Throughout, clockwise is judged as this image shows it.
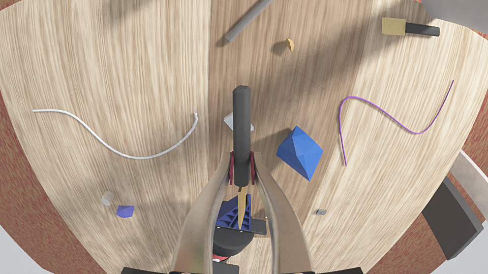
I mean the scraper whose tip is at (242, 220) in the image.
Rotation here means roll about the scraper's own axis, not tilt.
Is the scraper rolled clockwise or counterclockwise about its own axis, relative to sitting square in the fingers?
clockwise

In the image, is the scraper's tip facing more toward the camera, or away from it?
away
